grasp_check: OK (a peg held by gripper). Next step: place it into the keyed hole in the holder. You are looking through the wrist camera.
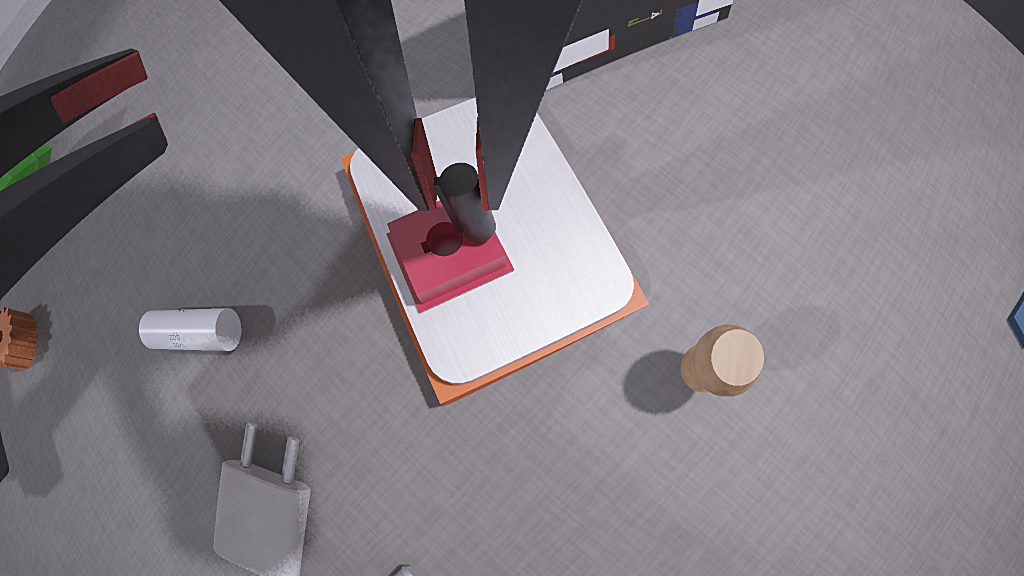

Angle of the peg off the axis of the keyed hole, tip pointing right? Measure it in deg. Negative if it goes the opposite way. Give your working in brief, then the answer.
Tip at (479, 227)
20 mm back along its center line: (464, 194)
If it were straight, that would be at (474, 196)
The difference has a component of 9.3 px left
At about 3.9 px/mm, that's 9.3 / 3.9 = 2.4 mm
Its rear end leans asin(2.4 / 20) = 7° that way, so its tip points right
=> 7

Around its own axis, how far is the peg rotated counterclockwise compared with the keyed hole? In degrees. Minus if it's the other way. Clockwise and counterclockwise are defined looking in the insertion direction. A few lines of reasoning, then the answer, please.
Across its tip, its midline runs from (460, 228) to (498, 226)
Matched to the keyed hole, that would run from (461, 236) to (497, 218)
So it's rolled about 25° clockwise
=> -25

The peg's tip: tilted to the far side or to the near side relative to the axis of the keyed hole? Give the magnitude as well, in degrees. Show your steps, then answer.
If it were straight, the peg would be seen about 24° from end-on
It's seen about 28° from end-on
Its rear end leans 28 - 24 = 4° to the far side, so its tip points to the near side
=> Near side, 4°
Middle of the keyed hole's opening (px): (444, 238)
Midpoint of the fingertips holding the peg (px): (460, 195)
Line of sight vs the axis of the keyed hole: 24°
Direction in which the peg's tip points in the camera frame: [0.13, 0.32, 0.94]
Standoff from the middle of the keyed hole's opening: 3.0 mm
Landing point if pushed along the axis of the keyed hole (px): (480, 231)
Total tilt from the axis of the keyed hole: 8°
